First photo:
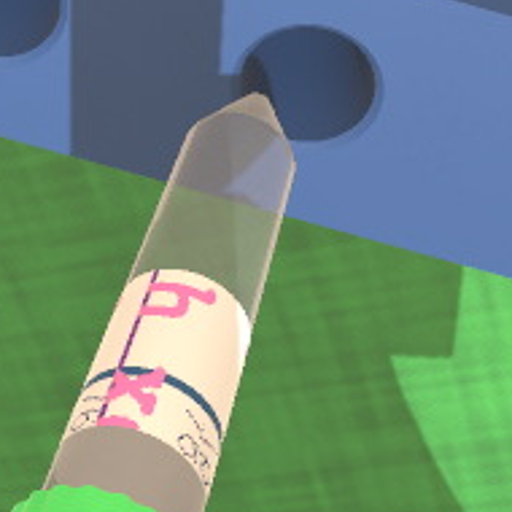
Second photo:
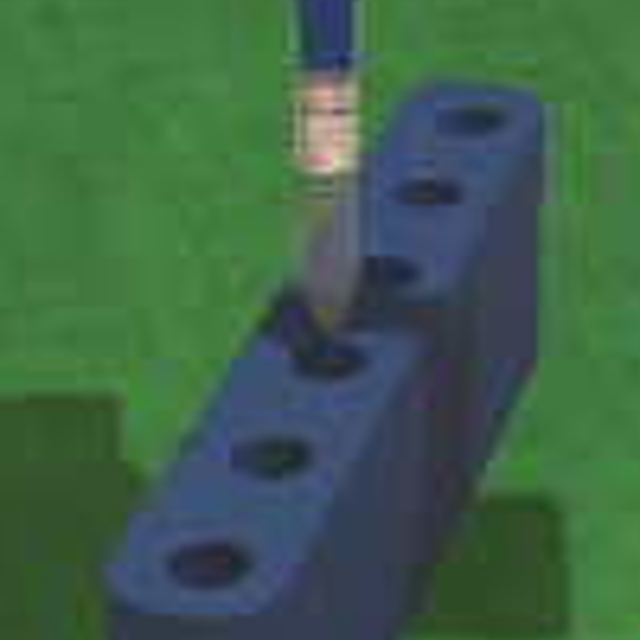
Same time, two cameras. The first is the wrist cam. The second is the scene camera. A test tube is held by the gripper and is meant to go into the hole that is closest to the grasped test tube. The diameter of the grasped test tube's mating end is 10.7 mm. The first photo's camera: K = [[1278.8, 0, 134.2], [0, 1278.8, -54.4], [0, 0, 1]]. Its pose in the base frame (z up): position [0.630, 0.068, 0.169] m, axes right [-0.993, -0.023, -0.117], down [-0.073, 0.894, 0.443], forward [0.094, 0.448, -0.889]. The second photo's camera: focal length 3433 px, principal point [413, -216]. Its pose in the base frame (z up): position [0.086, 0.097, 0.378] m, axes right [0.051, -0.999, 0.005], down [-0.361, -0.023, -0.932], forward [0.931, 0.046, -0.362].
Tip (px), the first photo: [257, 104]

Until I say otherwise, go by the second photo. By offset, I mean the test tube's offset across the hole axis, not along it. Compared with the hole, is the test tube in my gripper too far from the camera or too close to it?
It's too far from the camera.

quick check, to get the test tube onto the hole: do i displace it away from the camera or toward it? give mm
toward the camera, 4.9 mm
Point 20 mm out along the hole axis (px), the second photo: [327, 260]
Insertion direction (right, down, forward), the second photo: [0.00, 0.93, 0.36]

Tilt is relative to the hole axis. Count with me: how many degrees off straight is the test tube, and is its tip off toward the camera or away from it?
9 degrees, toward the camera.
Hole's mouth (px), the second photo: [327, 357]
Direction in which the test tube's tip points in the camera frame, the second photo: [0.00, 0.98, 0.22]
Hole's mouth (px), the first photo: [306, 90]
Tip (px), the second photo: [328, 328]
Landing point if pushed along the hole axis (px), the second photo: [328, 343]
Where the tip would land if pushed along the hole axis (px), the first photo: [258, 87]
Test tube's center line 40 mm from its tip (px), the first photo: [156, 401]
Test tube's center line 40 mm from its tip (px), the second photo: [327, 118]
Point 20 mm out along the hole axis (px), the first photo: [307, 213]

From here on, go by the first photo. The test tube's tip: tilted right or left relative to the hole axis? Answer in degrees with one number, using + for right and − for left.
9

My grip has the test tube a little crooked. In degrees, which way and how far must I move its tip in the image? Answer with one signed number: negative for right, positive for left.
9°
